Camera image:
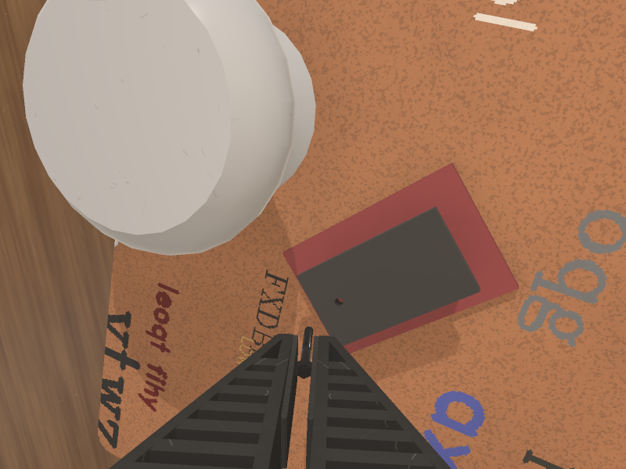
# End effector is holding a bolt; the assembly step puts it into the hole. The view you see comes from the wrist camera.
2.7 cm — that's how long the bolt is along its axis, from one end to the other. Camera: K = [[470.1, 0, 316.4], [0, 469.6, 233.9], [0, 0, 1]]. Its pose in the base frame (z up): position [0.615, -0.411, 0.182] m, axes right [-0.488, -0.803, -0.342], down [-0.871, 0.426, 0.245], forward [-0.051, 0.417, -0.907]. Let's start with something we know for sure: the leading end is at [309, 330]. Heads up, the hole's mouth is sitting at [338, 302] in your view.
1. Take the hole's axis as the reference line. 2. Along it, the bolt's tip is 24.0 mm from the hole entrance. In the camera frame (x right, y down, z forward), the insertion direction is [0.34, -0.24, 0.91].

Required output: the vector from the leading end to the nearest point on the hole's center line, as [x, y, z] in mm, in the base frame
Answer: [-0.7, -3.3, 0.0]

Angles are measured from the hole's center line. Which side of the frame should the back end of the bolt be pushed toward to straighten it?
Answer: Left

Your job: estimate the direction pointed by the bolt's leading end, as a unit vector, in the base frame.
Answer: [0.14, 0.27, -0.95]

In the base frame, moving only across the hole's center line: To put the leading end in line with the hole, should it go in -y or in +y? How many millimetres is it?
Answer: 3 mm -y

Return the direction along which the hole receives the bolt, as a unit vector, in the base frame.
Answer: [0.00, 0.00, -1.00]

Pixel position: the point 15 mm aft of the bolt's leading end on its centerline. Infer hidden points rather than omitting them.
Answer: [306, 351]

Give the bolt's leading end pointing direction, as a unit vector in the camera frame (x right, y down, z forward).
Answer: [0.04, -0.24, 0.97]

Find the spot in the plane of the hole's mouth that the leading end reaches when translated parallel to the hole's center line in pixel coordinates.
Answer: [330, 303]
